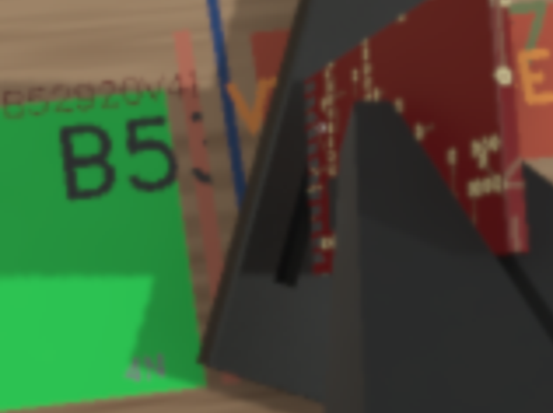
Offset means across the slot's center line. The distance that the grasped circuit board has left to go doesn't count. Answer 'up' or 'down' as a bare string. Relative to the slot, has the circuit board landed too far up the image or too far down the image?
up
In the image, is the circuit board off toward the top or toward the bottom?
Top
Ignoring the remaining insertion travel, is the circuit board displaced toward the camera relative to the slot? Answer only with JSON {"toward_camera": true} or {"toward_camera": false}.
{"toward_camera": false}
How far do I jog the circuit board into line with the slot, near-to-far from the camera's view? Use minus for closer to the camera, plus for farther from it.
-1 mm
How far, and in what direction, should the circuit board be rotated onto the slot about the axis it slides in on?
17.9 degrees clockwise
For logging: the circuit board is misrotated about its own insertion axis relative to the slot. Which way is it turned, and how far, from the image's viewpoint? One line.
counterclockwise 17.9 degrees
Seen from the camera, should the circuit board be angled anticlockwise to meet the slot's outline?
No
